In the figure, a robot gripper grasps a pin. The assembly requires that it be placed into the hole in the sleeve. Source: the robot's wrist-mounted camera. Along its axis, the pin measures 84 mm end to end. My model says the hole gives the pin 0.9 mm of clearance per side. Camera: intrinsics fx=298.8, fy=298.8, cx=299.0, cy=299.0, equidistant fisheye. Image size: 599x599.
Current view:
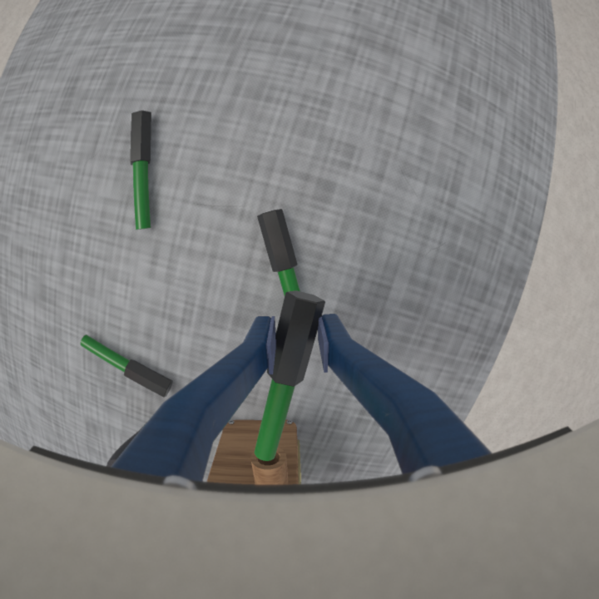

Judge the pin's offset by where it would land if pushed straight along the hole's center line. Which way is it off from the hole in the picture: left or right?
Left
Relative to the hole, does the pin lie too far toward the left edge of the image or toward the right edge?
It lies too far toward the left edge.
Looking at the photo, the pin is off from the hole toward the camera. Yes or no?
Yes
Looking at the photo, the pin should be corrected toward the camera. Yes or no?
No
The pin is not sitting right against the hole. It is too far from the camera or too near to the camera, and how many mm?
Too near to the camera, by 10.9 mm.
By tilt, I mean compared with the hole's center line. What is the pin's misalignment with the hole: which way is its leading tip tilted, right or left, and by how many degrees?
Left, 16 degrees
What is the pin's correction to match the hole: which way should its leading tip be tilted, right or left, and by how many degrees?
Right, 16 degrees
